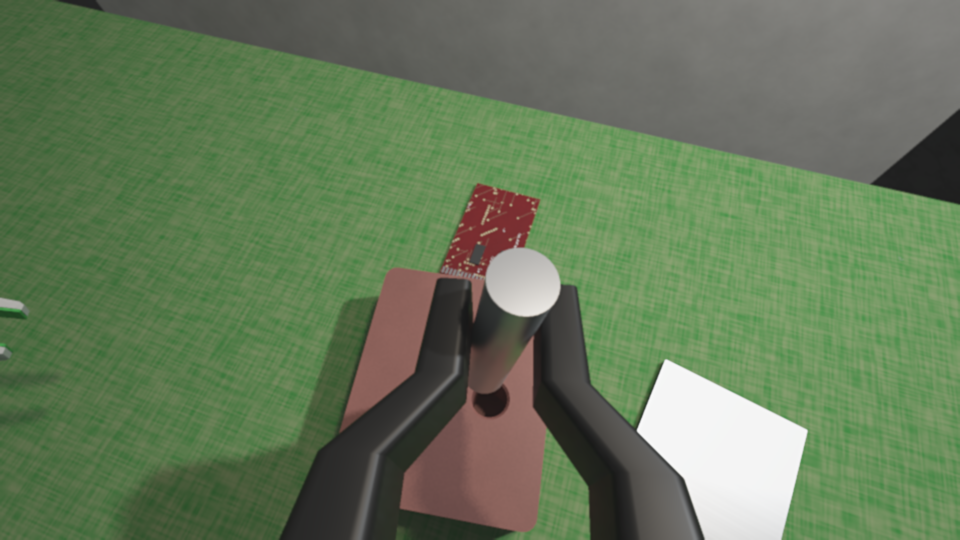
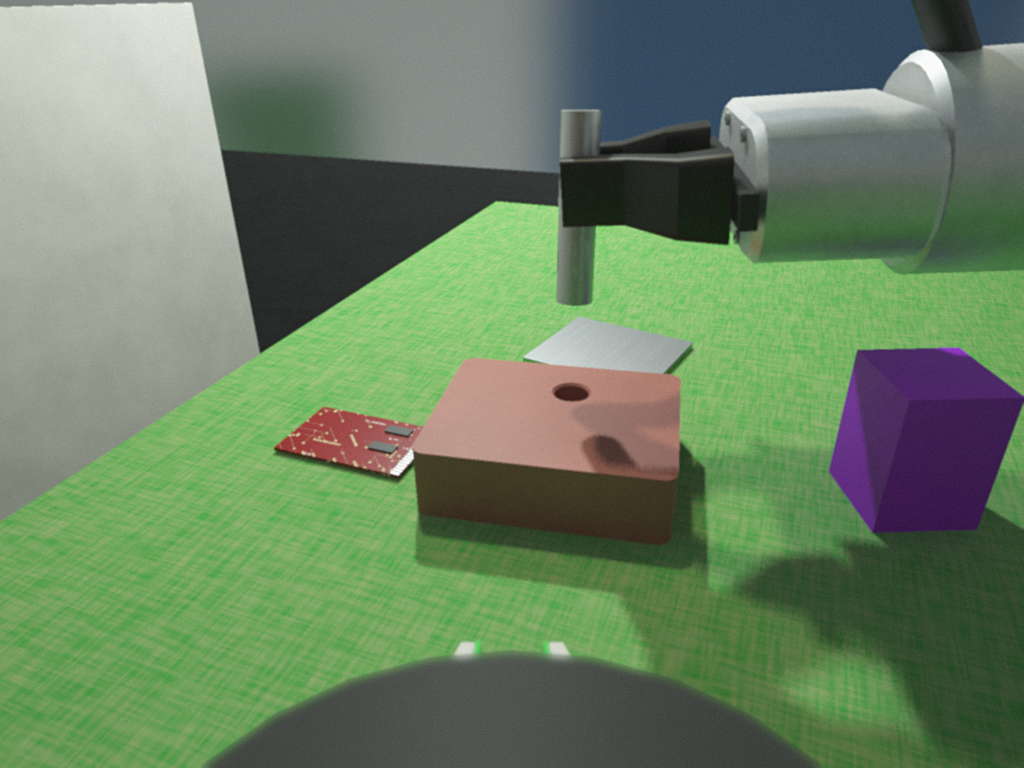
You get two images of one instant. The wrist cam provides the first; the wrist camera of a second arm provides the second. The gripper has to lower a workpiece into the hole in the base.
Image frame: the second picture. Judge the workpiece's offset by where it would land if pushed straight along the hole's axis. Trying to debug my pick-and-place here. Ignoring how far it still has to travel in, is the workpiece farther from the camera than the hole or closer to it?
Closer

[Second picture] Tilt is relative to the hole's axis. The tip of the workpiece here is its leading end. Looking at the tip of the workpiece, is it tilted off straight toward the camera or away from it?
Toward
